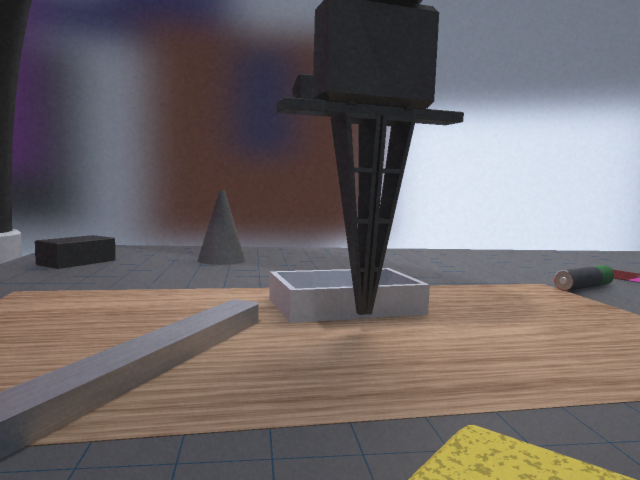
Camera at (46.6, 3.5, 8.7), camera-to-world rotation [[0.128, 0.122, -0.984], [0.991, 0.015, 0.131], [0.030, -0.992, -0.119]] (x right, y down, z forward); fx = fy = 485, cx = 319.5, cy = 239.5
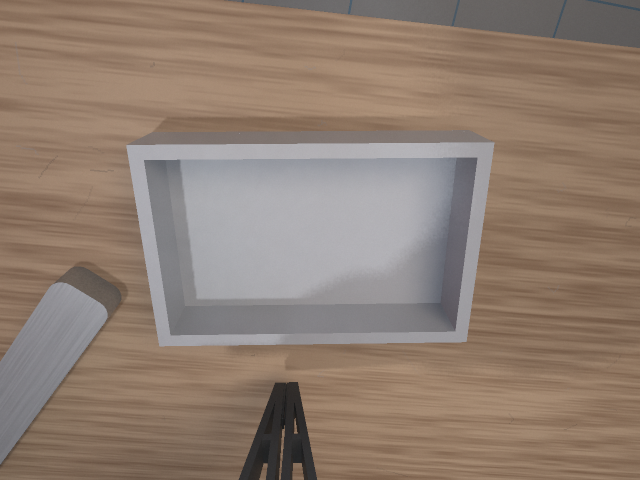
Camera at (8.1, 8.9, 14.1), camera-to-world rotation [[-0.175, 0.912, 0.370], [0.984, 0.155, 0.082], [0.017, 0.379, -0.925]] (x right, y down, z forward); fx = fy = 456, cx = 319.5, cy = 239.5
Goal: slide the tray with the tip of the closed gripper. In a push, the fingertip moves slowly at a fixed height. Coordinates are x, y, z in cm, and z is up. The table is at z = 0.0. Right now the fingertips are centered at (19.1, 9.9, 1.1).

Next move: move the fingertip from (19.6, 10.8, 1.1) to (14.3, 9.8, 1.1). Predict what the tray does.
It slides along with almost no turn.
